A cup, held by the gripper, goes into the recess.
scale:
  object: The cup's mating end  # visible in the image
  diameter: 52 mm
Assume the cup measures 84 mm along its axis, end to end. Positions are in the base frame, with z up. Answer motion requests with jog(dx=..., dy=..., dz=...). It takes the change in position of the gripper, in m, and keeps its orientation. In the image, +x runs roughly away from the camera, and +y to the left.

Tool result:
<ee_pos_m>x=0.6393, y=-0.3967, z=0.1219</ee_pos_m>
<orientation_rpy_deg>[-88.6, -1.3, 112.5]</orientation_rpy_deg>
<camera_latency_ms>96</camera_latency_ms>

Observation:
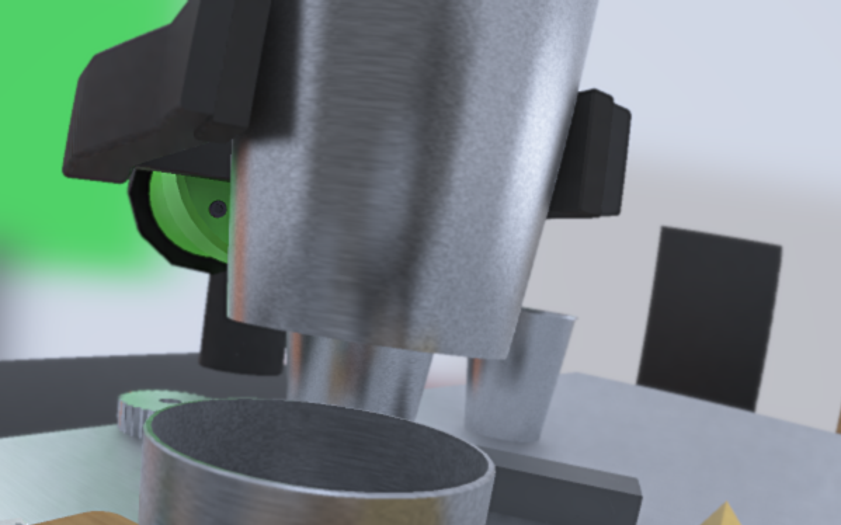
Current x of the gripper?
0.6393
